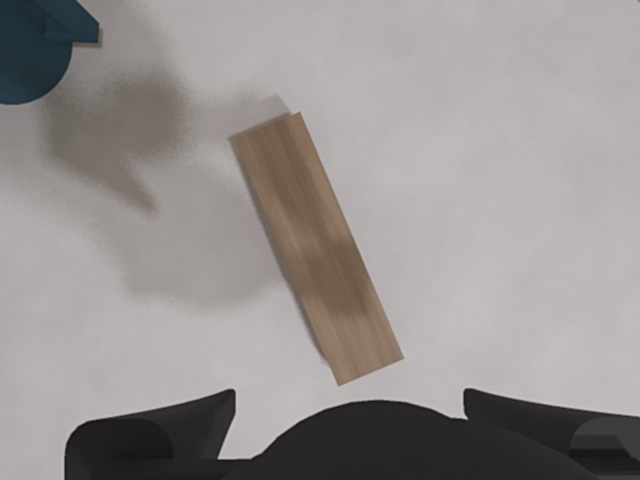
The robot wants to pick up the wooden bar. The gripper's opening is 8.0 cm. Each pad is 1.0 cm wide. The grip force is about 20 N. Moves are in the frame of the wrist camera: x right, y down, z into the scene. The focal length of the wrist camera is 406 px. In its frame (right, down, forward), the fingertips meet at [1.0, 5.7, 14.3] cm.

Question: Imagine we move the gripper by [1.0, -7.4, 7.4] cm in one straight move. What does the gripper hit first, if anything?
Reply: Nothing

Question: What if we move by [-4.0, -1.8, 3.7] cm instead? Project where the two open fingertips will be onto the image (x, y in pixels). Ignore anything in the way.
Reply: [163, 329] and [343, 328]

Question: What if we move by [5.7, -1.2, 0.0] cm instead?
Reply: [399, 367] and [626, 366]
